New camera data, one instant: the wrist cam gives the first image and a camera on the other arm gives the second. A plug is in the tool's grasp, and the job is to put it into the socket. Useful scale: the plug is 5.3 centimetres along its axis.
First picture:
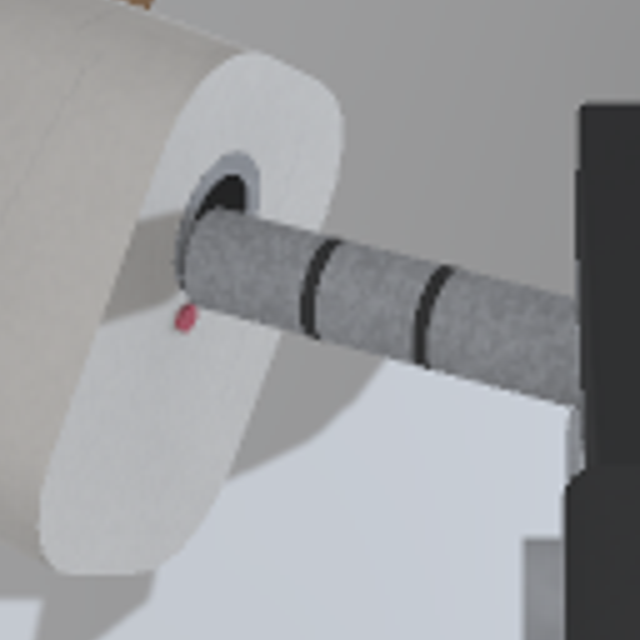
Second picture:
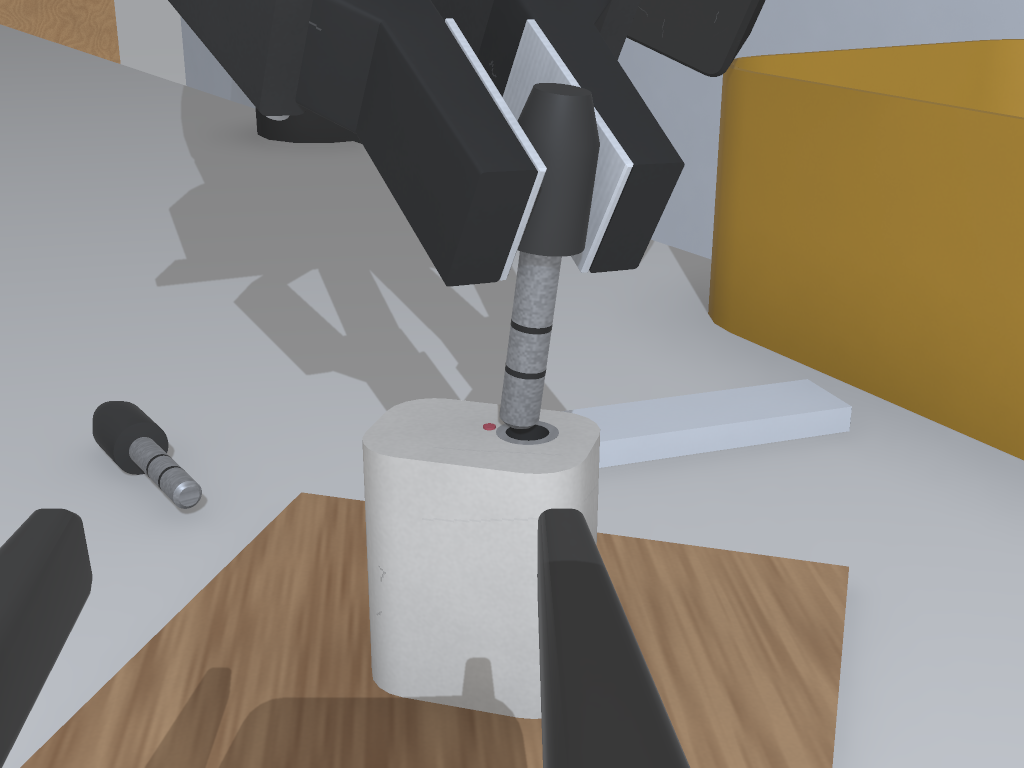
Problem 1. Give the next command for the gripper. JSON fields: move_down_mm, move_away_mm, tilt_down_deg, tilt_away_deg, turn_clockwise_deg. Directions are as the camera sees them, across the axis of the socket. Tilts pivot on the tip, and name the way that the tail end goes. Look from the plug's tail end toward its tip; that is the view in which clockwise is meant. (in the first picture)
{"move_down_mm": -2.2, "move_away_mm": 2.2, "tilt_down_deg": 7, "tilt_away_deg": -1, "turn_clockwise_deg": 0}

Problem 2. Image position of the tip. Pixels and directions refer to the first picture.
(195, 254)

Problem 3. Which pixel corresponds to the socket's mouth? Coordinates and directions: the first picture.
(217, 225)

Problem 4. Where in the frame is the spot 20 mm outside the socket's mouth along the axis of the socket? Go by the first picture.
(490, 336)

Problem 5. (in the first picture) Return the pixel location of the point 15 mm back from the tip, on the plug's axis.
(411, 310)

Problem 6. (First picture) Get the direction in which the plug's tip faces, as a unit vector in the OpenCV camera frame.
[-0.91, -0.27, 0.31]

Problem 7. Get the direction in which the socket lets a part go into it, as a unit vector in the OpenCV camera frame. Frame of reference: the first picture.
[-0.87, -0.39, 0.32]

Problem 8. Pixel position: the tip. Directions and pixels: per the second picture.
(518, 422)

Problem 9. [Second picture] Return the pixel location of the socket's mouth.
(527, 432)

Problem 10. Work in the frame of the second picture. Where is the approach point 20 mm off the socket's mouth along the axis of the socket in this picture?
(528, 310)

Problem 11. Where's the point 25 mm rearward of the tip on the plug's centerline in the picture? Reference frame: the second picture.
(538, 274)

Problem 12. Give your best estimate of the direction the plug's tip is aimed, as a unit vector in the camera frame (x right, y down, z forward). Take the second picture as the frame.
[-0.12, 0.91, 0.40]

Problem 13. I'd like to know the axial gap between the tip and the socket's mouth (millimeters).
0.4

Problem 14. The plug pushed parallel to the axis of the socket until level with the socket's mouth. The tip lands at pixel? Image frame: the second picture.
(518, 425)

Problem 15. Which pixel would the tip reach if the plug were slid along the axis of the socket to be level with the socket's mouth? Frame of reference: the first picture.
(189, 251)
